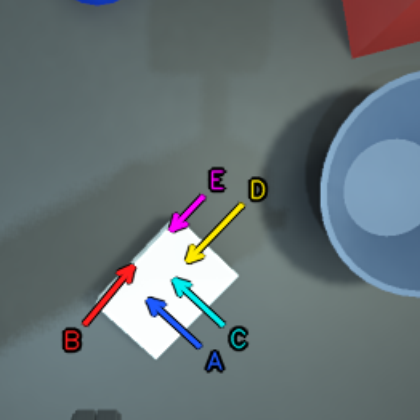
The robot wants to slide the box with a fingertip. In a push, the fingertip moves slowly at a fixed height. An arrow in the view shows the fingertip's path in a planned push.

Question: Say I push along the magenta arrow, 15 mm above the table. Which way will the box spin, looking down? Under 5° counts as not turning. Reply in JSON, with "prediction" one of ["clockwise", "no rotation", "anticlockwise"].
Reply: {"prediction": "anticlockwise"}
